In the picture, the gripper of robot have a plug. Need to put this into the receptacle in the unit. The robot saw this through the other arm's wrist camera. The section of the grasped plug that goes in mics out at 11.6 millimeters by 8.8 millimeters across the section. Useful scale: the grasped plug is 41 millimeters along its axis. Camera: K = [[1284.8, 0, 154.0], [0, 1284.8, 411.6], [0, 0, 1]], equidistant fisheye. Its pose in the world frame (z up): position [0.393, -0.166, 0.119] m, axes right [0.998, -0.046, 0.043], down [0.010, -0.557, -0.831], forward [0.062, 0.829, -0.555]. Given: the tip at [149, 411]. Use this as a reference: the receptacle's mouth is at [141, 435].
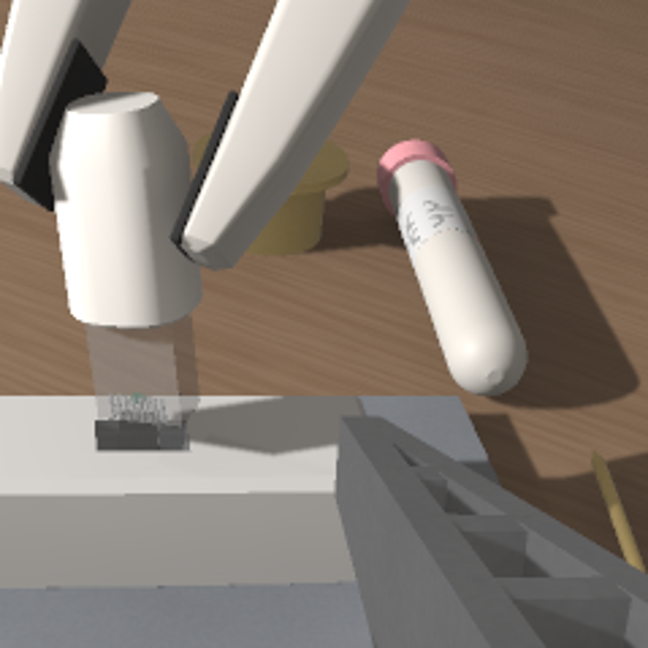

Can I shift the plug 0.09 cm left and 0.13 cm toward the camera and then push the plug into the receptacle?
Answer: No. That move goes the wrong way. Swing the plug's back end 9 deg right and 5 deg toward the camera, pivoting on its tip. Turn it 26 deg counterclockwise, as seen from its back end. Shift the plug 0.09 cm left and 0.13 cm away from the camera. Then push it straight in.

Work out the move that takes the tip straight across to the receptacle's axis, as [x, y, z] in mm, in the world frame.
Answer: [-0.8, 1.4, 0.0]

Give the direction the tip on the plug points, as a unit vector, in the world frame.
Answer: [0.14, -0.10, -0.98]

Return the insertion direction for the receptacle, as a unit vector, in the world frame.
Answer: [0.00, 0.00, -1.00]
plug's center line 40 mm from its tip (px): [113, 111]
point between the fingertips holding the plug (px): [107, 225]
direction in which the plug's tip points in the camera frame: [0.10, 0.87, 0.47]
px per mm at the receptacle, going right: 7.6
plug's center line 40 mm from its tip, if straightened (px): [164, 119]
